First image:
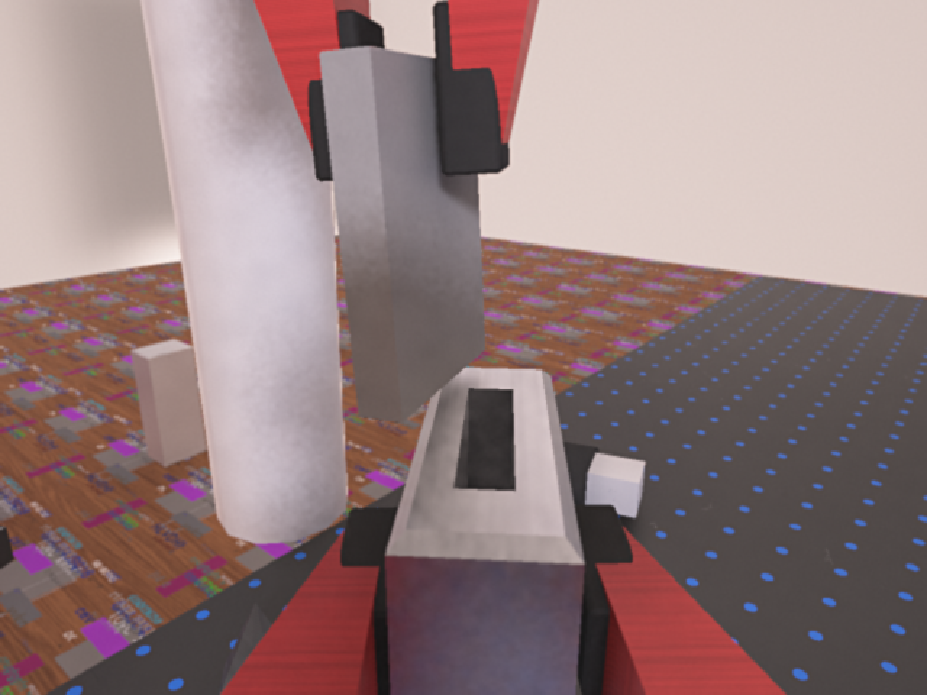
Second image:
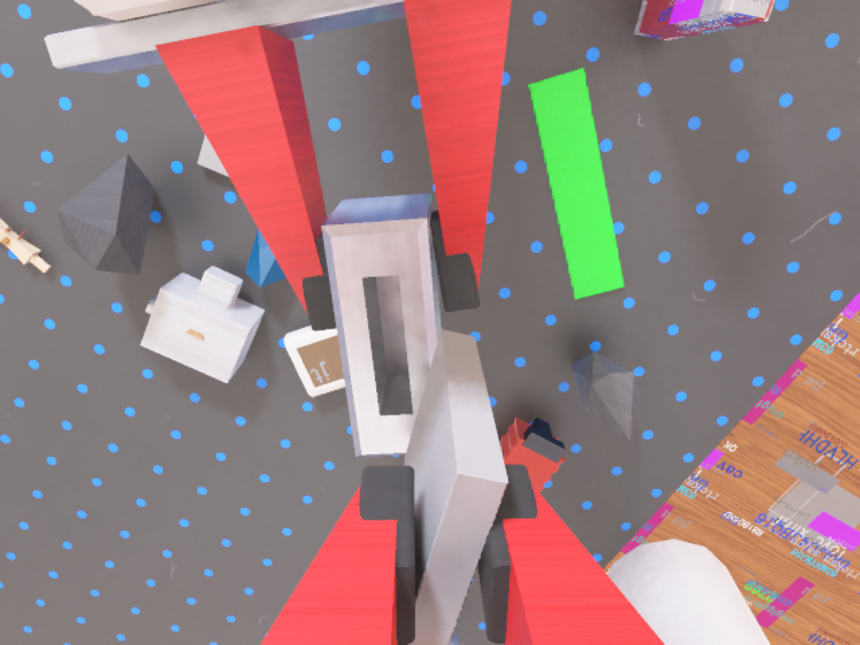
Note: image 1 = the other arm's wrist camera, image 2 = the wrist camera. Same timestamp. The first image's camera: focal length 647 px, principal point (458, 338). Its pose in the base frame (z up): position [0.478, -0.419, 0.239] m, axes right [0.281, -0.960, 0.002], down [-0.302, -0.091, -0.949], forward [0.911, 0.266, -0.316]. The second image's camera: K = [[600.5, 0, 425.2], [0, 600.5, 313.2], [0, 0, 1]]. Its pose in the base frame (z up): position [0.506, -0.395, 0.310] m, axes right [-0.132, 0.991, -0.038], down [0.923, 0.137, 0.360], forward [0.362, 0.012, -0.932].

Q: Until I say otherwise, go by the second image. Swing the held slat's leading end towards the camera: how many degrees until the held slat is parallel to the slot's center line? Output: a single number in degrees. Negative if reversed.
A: 1

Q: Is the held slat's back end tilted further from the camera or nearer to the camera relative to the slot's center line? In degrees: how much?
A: nearer, 1°

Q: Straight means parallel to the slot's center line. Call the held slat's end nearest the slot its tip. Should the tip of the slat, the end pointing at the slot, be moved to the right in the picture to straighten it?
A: Yes

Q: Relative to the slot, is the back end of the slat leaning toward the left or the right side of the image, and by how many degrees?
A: Toward the right side, 3 degrees

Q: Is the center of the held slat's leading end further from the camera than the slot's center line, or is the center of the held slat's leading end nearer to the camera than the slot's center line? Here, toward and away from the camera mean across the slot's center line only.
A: further

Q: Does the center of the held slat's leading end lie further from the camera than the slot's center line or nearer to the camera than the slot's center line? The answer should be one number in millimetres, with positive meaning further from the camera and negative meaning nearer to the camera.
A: 8.6

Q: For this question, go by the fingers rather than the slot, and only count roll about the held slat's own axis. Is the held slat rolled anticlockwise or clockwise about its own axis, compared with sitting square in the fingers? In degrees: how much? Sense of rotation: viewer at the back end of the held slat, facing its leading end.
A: clockwise, 14°

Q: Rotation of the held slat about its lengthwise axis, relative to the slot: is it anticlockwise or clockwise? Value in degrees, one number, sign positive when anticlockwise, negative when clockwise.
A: -19

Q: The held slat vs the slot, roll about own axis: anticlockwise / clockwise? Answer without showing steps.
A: clockwise

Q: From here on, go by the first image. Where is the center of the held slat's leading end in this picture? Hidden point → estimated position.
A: (429, 380)

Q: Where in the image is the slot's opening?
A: (488, 431)

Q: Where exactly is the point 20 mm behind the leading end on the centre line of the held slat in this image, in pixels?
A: (420, 252)

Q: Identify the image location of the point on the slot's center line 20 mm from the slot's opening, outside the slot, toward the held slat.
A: (490, 292)

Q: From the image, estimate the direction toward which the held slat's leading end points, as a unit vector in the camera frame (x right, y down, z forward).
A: [0.05, 0.95, 0.30]

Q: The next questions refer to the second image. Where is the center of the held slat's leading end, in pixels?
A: (437, 399)

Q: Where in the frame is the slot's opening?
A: (388, 348)

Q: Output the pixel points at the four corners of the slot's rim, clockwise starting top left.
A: (361, 277), (398, 275), (413, 414), (379, 415)

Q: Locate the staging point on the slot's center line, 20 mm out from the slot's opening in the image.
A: (378, 397)

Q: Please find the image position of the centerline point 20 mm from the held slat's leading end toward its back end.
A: (442, 456)

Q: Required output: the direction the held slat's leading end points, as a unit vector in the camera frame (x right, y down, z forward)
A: [-0.02, -0.37, 0.93]

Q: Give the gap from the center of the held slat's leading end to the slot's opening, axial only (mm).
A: 3.2 mm

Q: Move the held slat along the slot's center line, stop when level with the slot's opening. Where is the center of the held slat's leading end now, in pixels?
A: (438, 391)

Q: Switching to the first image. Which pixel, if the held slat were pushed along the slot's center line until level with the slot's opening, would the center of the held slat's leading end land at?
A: (430, 399)

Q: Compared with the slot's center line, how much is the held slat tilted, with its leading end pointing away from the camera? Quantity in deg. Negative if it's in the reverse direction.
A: 0
